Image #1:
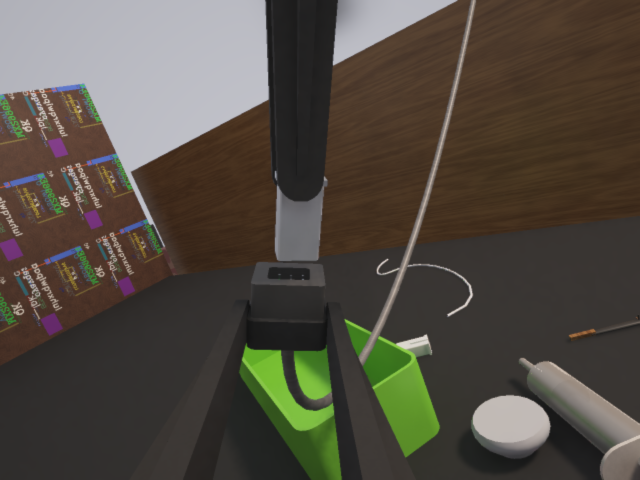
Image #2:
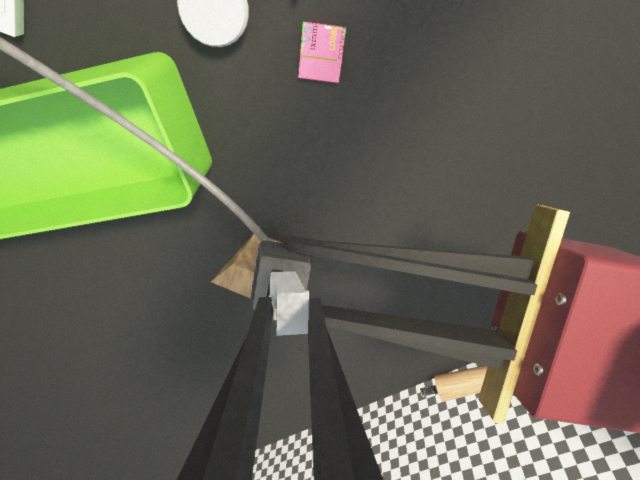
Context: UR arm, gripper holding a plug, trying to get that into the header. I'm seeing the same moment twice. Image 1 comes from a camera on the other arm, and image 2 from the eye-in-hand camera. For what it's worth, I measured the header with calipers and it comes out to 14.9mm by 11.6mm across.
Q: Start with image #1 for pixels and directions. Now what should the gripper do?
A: Tilt the plug's back end 5° further from the camera, pivoting on its tip. Roll it 9° clockwise, as seen from its back end. Shift the plug 2.2 mm to the left. Then guide it straight in.

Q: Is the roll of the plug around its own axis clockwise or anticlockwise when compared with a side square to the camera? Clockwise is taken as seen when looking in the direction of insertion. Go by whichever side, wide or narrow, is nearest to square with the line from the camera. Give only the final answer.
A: Anticlockwise
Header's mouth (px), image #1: (289,273)
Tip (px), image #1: (296,254)
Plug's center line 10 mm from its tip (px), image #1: (297,228)
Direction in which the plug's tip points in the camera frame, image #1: [-0.07, 0.93, 0.37]
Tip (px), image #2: (283,287)
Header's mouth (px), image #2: (281,287)
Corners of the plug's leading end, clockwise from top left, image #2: (270,271), (296,271), (295,303), (270,304)
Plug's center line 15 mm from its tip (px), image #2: (287,300)
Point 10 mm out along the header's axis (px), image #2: (282,295)
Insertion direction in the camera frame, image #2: [-0.11, -0.23, 0.97]
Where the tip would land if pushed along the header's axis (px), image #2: (282,282)
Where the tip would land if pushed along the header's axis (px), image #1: (295,273)
